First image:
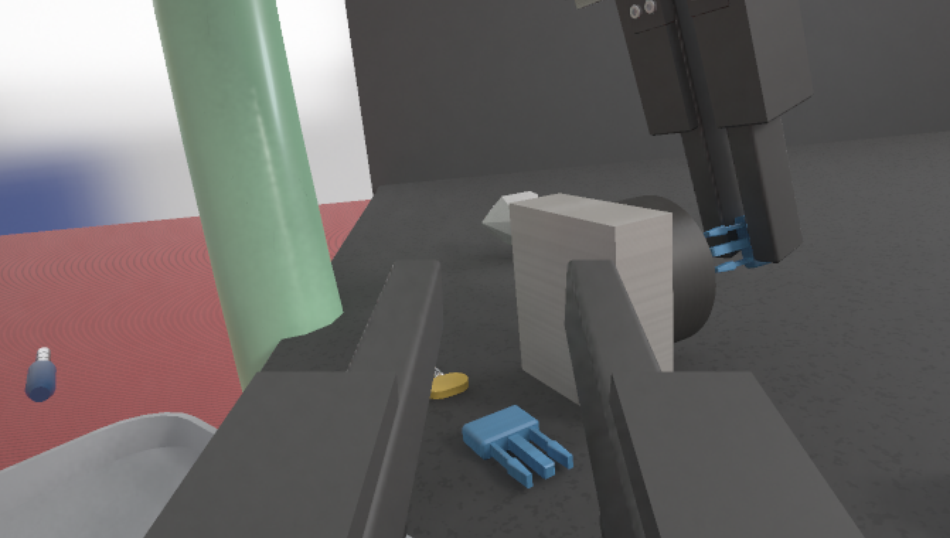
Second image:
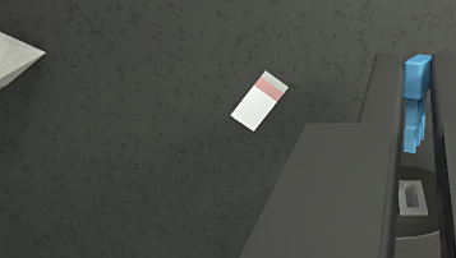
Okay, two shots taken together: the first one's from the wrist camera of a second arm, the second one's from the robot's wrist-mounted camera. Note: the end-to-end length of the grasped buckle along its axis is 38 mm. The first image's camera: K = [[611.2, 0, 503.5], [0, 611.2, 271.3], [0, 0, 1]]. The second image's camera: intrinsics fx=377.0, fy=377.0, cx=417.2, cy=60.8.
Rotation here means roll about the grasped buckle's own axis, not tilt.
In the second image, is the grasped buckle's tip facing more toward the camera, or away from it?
Away
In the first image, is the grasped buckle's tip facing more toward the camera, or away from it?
Toward
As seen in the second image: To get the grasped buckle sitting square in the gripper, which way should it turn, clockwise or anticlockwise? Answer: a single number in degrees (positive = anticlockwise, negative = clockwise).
13
